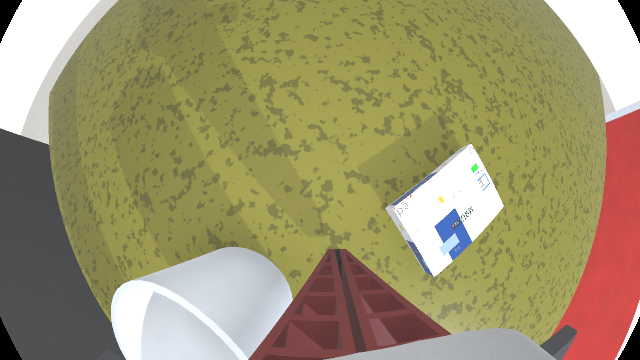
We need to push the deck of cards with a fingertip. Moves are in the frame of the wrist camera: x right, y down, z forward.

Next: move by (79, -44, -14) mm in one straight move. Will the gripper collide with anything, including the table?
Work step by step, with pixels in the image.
Path of the gripper's tip: (336, 258) to (458, 191)
Height above the table: 12 mm to 31 mm
Nothing is in the way.
Answer: No.
